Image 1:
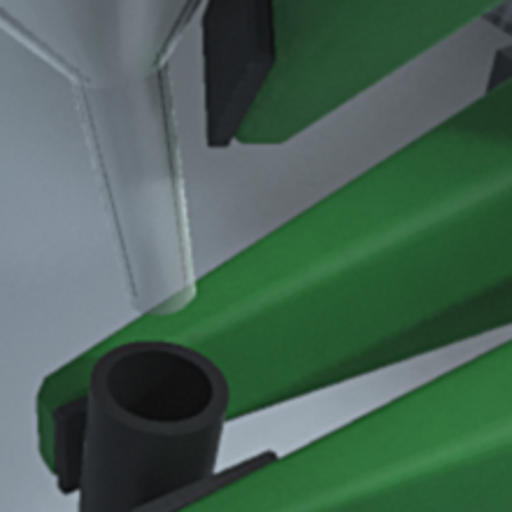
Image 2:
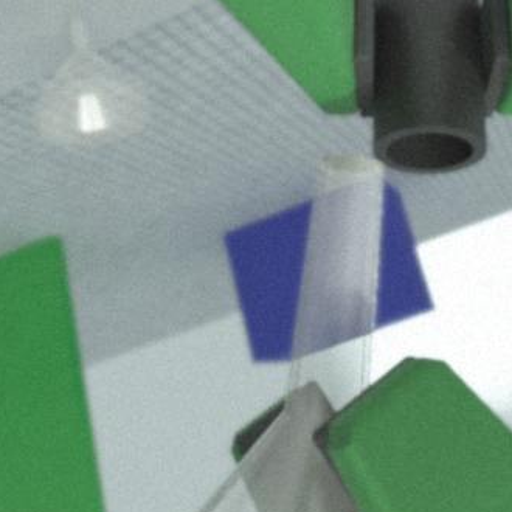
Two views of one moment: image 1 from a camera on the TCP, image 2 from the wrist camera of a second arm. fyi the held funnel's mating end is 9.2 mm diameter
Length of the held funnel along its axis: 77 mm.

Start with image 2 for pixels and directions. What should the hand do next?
Swing the held funnel's tail end 5° to the right and 14° nearer to the camera, pivoting on its leading end. Move the held funnel 9.4 mm to the right and 5.6 mm further from the camera. Then guide it straight in.
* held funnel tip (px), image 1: (161, 293)
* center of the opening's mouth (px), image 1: (159, 385)
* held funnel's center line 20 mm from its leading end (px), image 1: (132, 138)
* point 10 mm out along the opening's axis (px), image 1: (170, 309)
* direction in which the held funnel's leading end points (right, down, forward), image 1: [0.23, 0.76, 0.60]
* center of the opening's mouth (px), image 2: (429, 152)
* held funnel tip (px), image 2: (351, 161)
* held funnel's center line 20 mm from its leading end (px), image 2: (334, 336)
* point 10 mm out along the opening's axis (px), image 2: (431, 228)
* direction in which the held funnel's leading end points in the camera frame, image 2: [0.09, -0.99, 0.13]
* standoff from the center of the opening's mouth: 3.7 mm
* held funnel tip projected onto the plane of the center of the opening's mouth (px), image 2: (352, 132)
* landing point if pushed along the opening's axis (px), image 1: (157, 319)
